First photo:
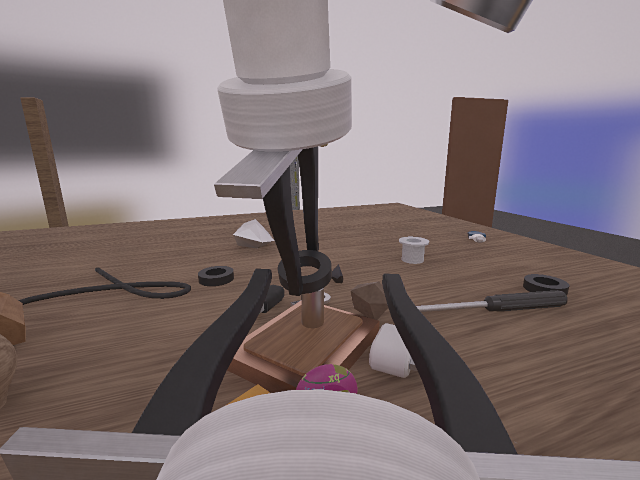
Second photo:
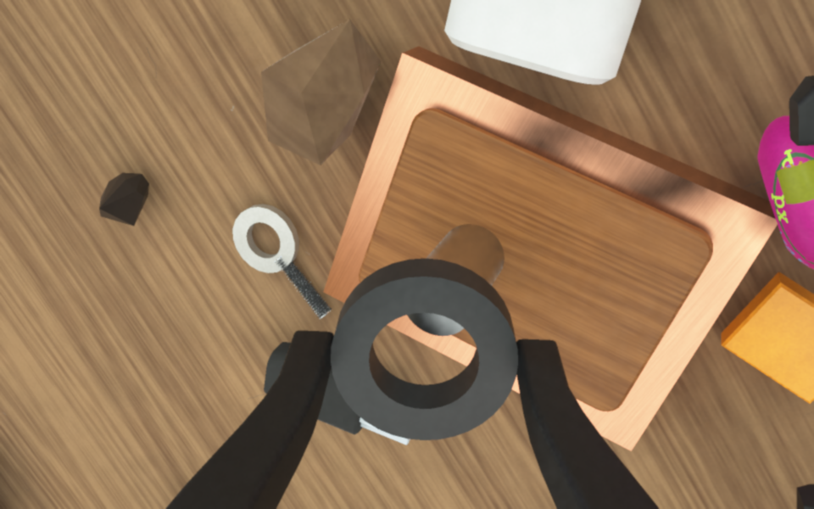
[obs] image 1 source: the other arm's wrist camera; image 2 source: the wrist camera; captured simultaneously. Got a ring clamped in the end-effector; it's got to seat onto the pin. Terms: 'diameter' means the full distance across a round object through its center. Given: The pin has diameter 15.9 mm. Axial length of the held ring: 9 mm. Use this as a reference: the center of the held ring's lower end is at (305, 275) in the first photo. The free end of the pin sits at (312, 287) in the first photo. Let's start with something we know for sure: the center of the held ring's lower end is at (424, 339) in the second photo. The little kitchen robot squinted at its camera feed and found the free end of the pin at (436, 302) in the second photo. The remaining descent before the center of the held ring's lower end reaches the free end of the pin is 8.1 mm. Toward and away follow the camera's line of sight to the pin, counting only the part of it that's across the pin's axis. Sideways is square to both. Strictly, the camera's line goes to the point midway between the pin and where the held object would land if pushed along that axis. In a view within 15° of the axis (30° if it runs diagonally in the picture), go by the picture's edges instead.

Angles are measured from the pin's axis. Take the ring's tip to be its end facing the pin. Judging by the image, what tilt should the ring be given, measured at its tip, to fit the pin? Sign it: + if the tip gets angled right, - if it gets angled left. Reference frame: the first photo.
-4°

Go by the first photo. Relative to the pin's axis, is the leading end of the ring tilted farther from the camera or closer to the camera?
farther

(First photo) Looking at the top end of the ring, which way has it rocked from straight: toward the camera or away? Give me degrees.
Toward the camera, 18°

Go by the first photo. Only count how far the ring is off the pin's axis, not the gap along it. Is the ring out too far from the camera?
Yes

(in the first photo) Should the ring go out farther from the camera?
No

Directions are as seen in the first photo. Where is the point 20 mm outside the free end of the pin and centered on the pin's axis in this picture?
(312, 259)

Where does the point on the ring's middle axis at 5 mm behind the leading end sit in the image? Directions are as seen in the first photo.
(305, 270)

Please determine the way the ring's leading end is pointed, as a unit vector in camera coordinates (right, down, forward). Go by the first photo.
[0.07, 0.84, 0.54]

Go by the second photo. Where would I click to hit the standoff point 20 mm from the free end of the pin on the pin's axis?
(403, 347)

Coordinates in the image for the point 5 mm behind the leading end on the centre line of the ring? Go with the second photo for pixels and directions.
(424, 351)

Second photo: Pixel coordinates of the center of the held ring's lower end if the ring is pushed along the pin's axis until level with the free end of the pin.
(437, 322)

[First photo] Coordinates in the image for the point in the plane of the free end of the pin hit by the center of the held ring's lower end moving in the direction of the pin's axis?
(305, 286)
